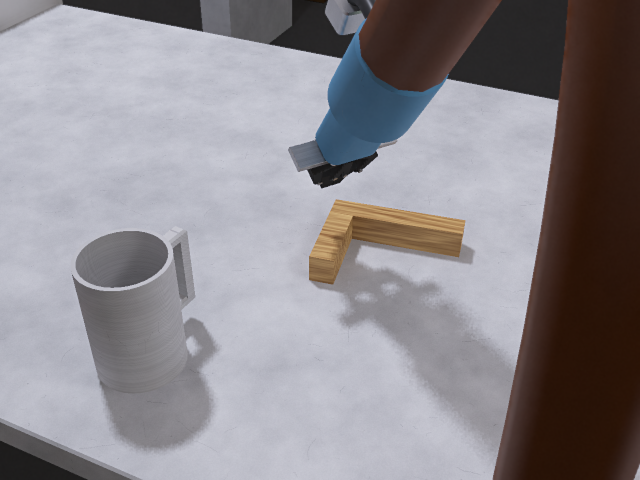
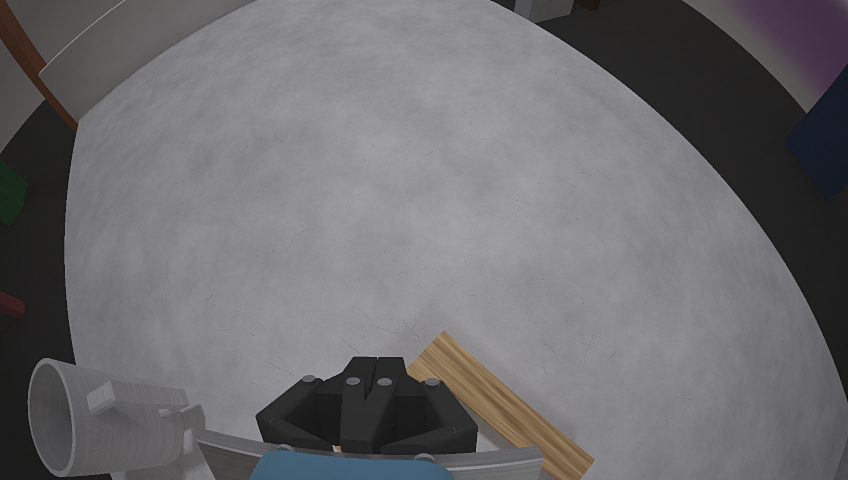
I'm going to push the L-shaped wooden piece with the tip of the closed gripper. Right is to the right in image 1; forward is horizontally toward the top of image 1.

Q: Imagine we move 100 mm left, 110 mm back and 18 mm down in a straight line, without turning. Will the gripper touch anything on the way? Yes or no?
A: Yes
